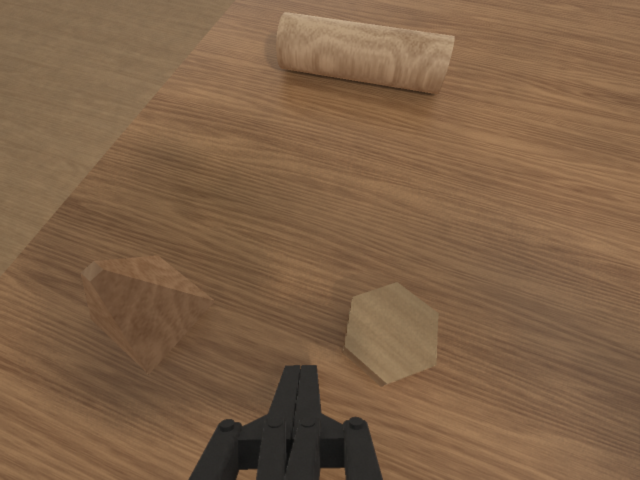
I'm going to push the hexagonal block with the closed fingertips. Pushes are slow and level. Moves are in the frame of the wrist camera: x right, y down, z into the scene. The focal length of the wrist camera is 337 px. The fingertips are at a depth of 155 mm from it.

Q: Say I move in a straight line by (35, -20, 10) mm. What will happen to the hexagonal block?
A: It slides, and turns clockwise by about 20° (seen from above).

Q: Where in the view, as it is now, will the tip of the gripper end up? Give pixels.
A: (374, 326)

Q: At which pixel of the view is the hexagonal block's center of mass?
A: (389, 333)

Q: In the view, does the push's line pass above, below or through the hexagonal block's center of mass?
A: Above it
